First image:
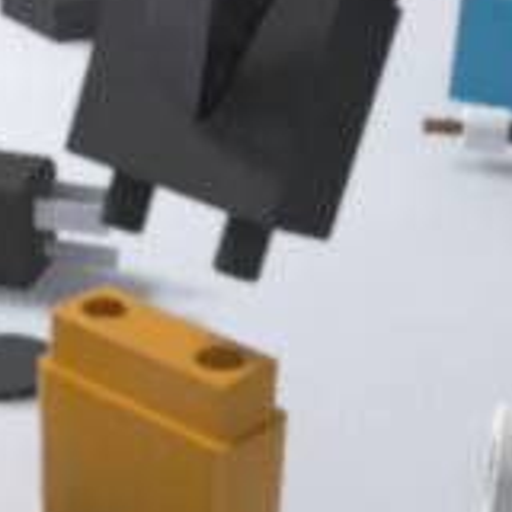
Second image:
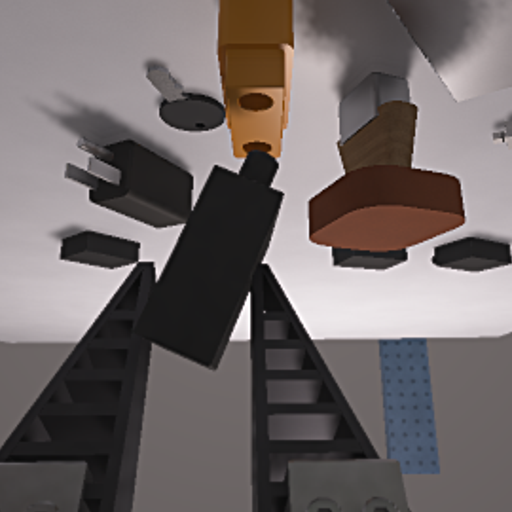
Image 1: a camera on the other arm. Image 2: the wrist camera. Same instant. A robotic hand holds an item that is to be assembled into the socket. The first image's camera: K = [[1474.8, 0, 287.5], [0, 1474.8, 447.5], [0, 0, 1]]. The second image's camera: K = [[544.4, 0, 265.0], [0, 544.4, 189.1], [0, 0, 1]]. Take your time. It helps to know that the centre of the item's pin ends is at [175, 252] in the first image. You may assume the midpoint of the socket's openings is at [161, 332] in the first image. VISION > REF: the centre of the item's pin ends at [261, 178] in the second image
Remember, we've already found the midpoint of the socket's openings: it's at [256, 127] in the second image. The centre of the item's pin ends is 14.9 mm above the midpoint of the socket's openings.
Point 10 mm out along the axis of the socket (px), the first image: [163, 273]
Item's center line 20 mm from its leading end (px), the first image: [214, 120]
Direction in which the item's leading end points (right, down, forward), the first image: [-0.30, 0.93, 0.21]
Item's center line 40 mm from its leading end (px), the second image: [186, 343]
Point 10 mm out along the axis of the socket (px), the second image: [256, 164]
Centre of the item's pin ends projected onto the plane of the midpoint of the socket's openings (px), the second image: [261, 120]
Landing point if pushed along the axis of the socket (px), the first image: [172, 342]

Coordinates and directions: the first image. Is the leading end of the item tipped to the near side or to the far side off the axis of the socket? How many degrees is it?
Near side, 17 deg

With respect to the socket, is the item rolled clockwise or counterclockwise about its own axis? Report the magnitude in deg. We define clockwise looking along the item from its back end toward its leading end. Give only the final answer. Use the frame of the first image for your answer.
Clockwise, 4 deg

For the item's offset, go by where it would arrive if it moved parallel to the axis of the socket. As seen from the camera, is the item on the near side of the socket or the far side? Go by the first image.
near

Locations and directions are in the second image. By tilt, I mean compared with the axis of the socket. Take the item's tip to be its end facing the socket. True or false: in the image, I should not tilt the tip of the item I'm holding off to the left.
False

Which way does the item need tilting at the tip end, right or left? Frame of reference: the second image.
Left
